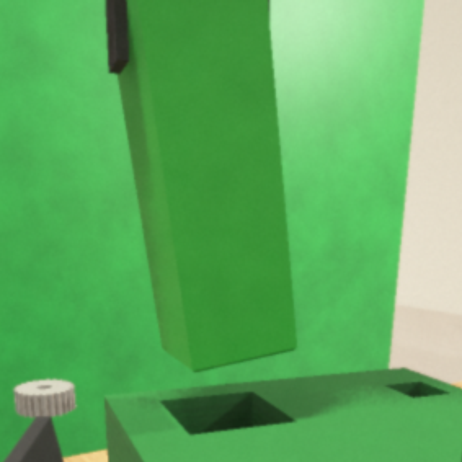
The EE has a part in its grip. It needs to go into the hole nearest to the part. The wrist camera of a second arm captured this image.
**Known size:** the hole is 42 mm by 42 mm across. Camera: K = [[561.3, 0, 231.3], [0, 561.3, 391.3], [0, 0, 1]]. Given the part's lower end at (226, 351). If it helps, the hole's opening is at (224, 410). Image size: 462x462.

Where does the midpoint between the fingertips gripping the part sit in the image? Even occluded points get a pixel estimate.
(189, 75)
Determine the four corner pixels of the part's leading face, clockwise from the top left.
(166, 351), (251, 333), (293, 350), (195, 372)
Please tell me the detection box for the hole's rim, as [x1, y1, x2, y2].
[158, 391, 297, 435]
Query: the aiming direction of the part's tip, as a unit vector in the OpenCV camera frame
[0.12, 0.94, 0.32]
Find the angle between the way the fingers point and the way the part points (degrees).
8
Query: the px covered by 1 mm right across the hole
2.6
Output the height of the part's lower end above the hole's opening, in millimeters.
24
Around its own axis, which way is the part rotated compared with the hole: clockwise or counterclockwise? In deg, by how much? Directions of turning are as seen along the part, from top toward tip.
0°
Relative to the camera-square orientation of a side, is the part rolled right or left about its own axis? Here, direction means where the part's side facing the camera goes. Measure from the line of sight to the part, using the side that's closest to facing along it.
right
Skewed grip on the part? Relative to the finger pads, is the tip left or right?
right
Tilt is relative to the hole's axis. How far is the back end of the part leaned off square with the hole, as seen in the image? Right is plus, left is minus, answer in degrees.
-8°
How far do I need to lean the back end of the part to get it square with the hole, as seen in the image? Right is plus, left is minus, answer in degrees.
8°
